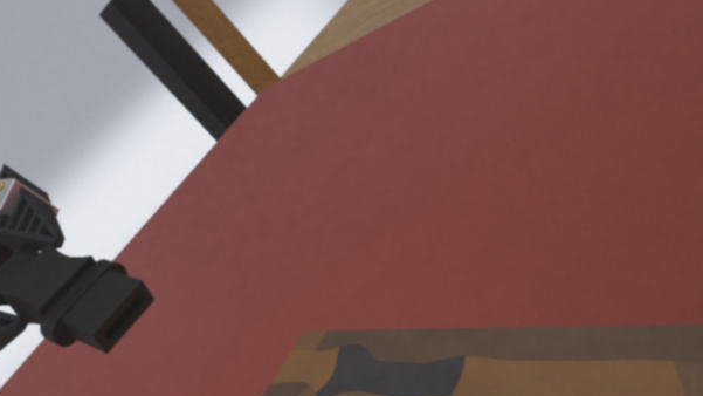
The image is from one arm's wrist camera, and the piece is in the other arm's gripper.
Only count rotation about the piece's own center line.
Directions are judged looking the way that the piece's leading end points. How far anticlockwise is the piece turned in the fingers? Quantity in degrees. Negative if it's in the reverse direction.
20
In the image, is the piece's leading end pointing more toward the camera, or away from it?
Toward
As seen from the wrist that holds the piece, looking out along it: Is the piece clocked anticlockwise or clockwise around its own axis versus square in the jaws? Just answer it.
Anticlockwise
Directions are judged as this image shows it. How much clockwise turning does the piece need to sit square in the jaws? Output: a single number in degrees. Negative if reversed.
-20
